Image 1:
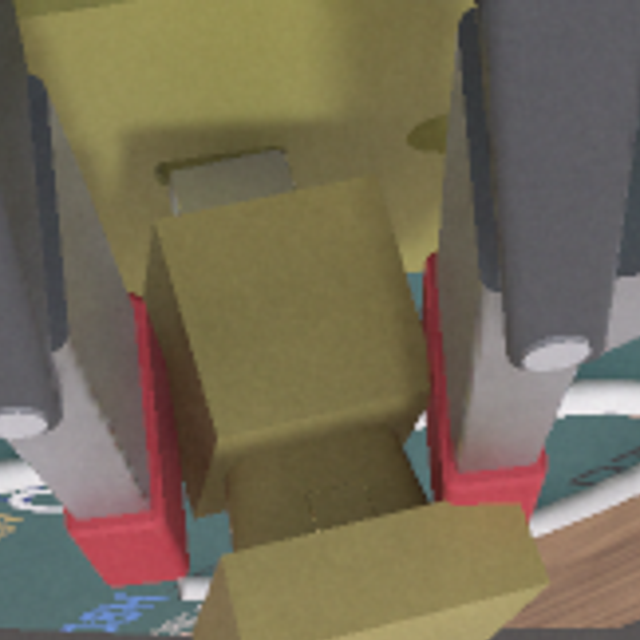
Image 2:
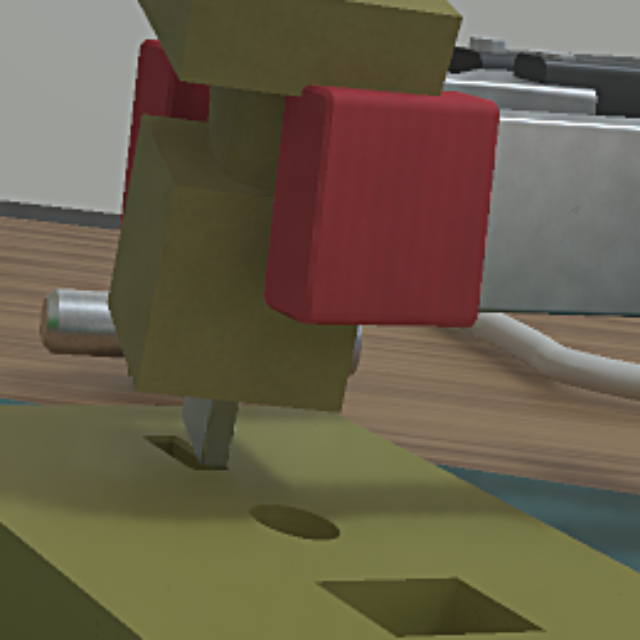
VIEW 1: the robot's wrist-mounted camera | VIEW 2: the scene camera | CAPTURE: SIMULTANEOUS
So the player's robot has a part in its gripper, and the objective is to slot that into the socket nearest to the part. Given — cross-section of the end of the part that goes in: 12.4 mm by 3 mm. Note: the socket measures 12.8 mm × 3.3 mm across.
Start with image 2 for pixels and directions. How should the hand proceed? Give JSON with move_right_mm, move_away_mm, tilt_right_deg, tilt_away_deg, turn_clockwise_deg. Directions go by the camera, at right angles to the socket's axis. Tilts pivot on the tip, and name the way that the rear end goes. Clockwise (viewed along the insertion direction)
{"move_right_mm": -1.8, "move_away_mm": -0.4, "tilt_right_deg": -5, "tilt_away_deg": 10, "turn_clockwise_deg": -14}
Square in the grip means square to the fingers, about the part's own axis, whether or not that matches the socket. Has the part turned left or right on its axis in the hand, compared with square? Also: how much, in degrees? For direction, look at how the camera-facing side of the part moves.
left, 14 degrees
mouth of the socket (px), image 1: (220, 165)
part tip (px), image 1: (224, 168)
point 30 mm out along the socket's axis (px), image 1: (247, 454)
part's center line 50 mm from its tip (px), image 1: (361, 635)
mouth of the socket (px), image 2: (184, 452)
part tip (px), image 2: (203, 441)
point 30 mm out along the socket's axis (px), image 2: (215, 166)
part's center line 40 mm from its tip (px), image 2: (274, 76)
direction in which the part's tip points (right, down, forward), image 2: [-0.18, 0.97, 0.18]
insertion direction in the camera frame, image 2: [-0.11, 0.99, 0.00]
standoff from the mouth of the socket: 1.3 mm
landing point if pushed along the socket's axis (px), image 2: (201, 453)
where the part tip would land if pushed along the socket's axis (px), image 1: (223, 155)
